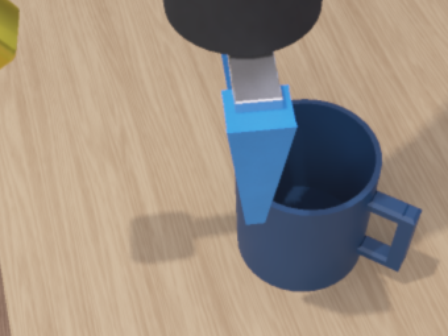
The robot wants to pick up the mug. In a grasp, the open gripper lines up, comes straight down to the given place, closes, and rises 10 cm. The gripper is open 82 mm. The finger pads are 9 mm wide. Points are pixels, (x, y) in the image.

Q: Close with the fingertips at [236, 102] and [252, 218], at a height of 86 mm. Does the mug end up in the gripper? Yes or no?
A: No
